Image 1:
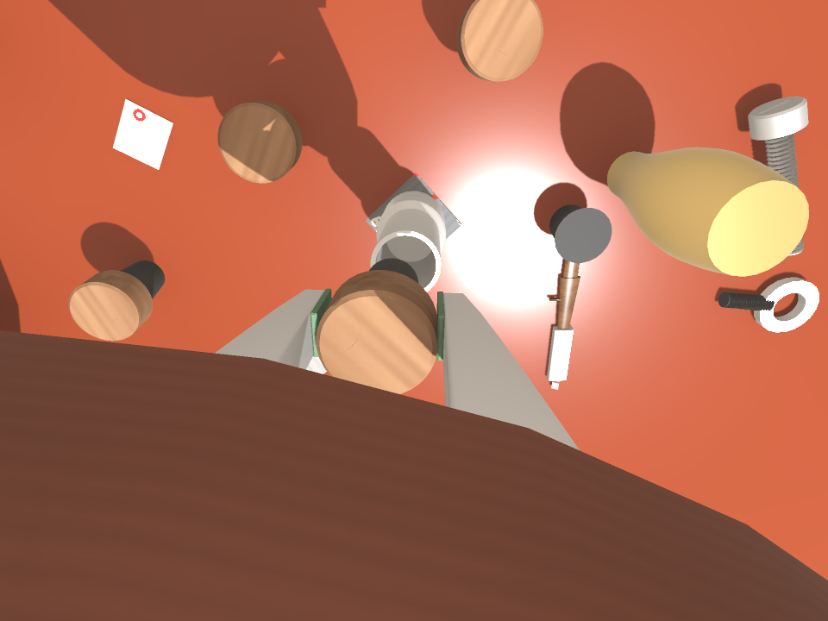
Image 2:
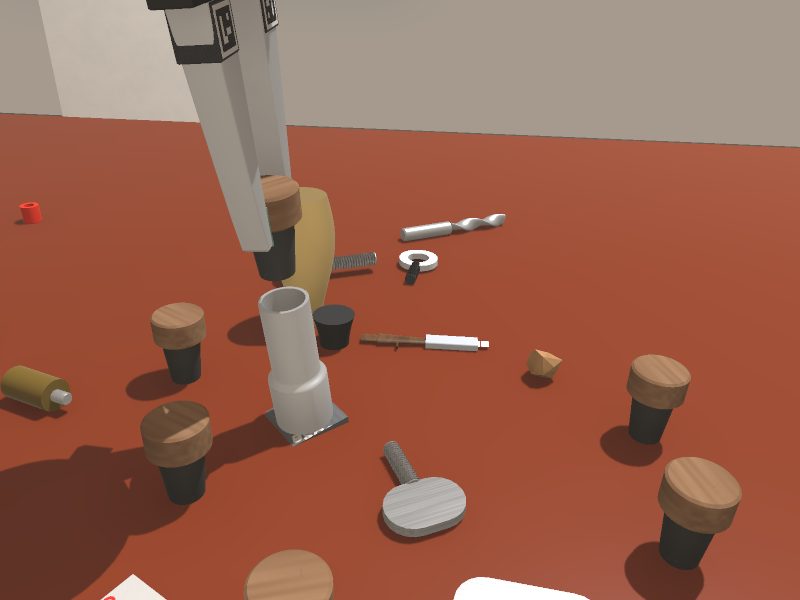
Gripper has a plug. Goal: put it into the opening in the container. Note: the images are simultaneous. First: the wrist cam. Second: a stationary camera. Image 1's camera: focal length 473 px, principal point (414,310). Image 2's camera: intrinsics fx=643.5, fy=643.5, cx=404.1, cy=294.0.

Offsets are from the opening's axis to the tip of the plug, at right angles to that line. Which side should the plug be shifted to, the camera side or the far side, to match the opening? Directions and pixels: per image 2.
The far side, 3.1 mm.
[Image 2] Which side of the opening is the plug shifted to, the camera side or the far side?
The camera side, 3.1 mm.
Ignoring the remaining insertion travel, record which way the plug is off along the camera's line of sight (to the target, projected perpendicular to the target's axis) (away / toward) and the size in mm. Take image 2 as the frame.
Toward, 3.1 mm
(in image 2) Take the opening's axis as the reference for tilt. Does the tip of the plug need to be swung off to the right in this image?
Yes.
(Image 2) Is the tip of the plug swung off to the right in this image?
No.
